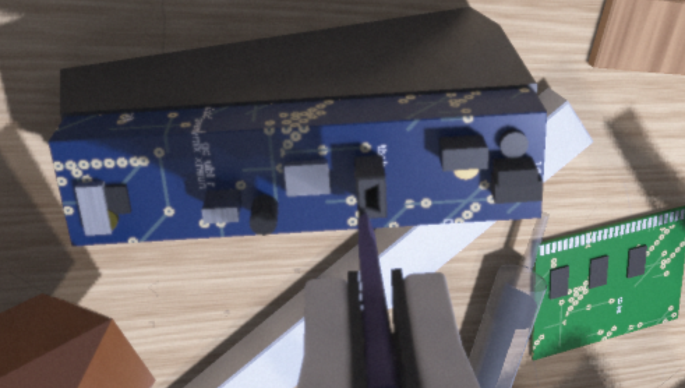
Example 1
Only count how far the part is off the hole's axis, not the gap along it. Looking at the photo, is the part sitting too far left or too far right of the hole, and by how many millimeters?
Too far left, 2 mm
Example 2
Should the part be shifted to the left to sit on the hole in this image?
No
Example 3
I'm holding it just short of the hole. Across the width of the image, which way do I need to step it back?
To the right.
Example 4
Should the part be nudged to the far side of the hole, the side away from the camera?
No
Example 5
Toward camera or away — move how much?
5 mm toward the camera.
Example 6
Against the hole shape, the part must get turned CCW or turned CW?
CW
